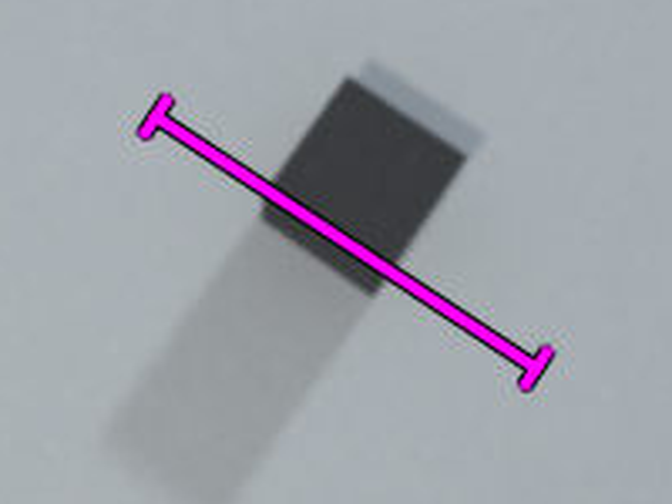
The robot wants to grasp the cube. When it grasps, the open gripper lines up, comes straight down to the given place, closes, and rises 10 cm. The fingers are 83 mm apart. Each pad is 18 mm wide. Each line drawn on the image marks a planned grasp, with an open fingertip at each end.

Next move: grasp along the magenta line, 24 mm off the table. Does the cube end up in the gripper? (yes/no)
yes
